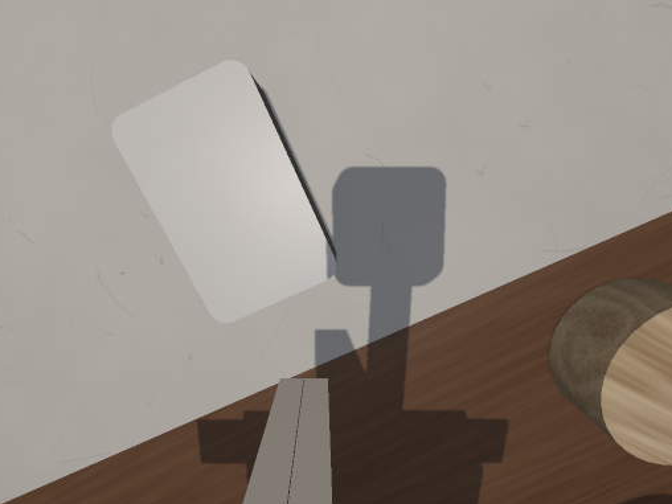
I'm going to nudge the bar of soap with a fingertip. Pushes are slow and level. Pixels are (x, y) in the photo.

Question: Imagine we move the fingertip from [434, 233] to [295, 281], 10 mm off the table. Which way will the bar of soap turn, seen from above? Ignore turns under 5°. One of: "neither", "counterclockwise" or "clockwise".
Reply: clockwise
